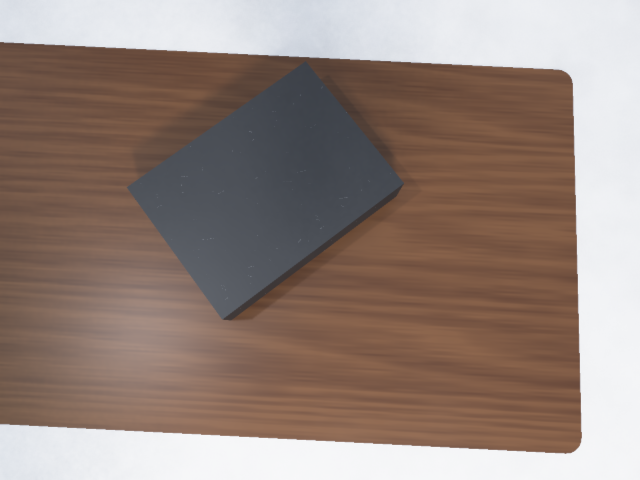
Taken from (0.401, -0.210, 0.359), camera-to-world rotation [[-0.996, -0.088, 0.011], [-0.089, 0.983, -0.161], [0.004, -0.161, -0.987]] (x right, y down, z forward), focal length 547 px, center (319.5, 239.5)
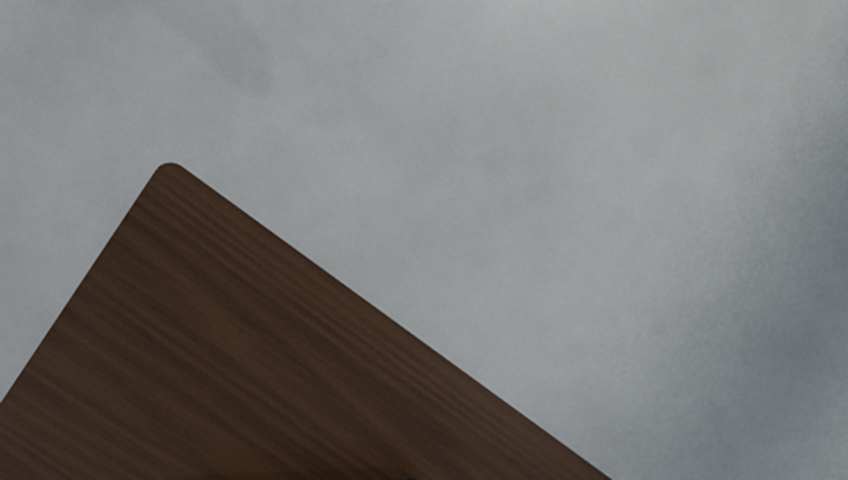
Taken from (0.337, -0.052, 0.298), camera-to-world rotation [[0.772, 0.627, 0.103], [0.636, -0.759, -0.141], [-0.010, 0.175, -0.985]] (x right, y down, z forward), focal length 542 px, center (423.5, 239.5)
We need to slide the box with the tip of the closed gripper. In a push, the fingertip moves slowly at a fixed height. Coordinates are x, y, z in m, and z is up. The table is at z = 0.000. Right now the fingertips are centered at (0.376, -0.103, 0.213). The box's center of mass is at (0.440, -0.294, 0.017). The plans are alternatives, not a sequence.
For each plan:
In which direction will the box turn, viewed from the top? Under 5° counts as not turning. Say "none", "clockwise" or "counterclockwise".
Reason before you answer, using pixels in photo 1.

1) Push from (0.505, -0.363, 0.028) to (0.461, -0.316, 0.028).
Center of mass: (268, 192)
Path: (178, 75) to (237, 151)
The line of the push goes through the center of mass.
That leaves almost no lever to turn it.
Answer: none

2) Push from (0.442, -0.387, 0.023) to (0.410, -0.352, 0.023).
Center of mass: (268, 192)
Path: (280, 53) to (323, 106)
Looking along the push, its line passes 0.061 m left of the center of mass.
Pushing on the left turns it clockwise.
Answer: clockwise

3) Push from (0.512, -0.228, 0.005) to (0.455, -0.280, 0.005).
Center of mass: (268, 192)
Path: (148, 286) to (245, 215)
Looking along the push, its line passes 0.001 m right of the center of mass.
That leaves almost no lever to turn it.
Answer: none
